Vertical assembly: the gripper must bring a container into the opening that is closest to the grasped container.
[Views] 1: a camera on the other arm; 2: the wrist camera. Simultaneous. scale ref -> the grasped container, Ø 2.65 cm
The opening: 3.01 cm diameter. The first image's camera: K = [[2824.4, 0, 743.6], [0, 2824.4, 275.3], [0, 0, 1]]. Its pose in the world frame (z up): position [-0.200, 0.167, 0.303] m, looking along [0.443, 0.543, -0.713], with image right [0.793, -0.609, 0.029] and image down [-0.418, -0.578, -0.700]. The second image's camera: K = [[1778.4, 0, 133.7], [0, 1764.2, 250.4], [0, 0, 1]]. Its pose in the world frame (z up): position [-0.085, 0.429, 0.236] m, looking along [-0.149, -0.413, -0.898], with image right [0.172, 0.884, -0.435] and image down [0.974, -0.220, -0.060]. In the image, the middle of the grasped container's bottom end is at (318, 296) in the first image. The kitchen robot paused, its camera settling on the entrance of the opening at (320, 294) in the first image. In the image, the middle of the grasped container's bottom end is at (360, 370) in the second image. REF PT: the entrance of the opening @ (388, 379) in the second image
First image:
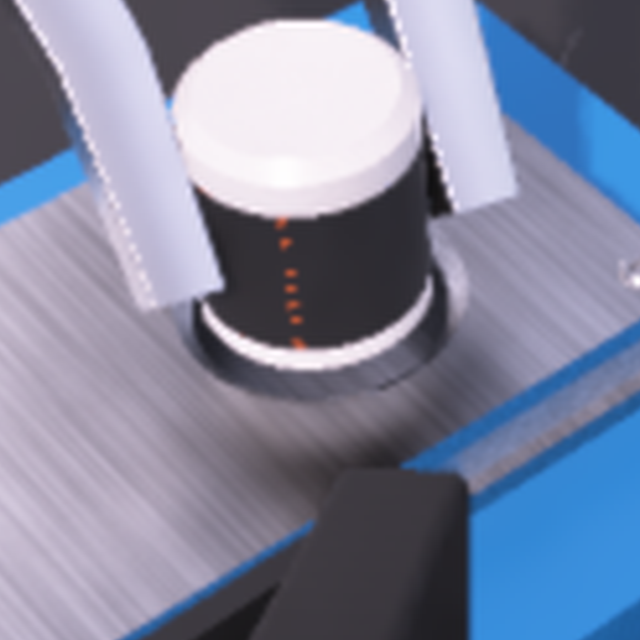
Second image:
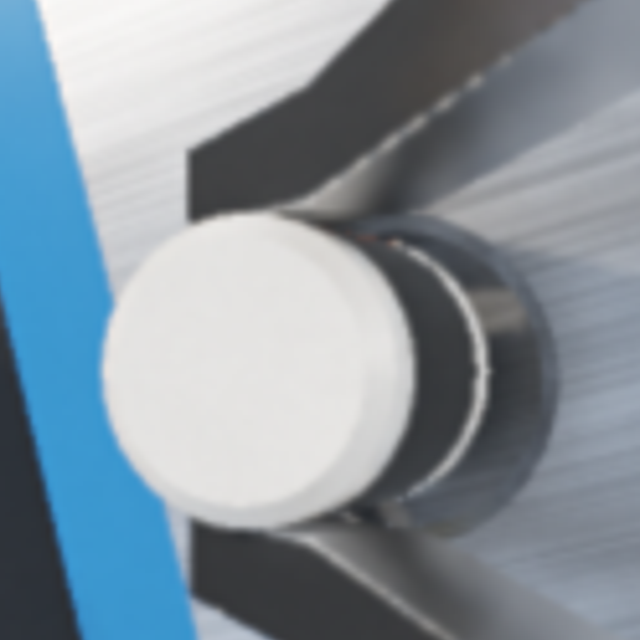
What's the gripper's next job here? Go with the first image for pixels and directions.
Shift the container 2 mm away from the camera. Then push it straight in.
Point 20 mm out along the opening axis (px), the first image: (306, 169)
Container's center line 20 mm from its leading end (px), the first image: (304, 170)
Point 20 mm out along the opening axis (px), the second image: (319, 380)
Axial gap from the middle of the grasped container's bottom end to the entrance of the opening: 2 mm
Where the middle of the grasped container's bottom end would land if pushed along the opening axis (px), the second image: (366, 370)
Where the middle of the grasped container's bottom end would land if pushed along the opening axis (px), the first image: (320, 308)
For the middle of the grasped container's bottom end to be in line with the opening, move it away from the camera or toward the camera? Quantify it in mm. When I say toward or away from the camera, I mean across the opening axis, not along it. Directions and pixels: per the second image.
Toward, 2 mm
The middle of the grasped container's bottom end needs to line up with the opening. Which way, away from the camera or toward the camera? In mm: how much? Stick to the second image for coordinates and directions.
Toward, 2 mm
